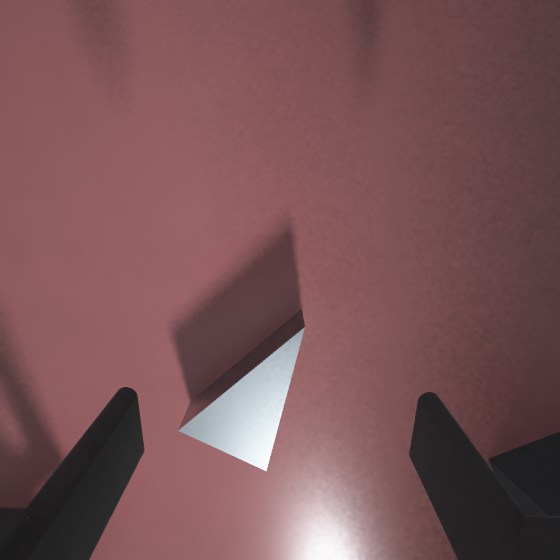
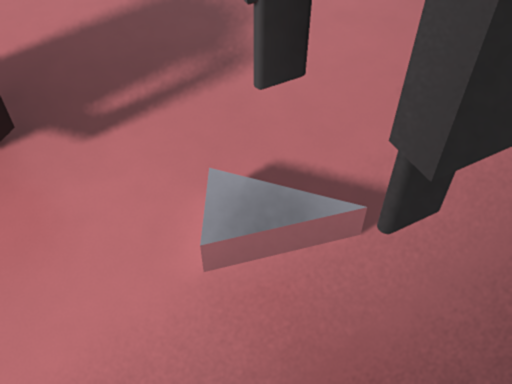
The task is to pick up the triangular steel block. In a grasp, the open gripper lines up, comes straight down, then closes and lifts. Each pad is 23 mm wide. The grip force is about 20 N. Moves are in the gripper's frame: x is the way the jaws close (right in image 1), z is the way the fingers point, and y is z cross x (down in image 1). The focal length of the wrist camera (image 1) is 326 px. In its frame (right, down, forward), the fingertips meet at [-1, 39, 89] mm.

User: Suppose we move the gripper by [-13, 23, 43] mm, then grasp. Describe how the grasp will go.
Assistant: It's held firmly, and lifts cleanly.
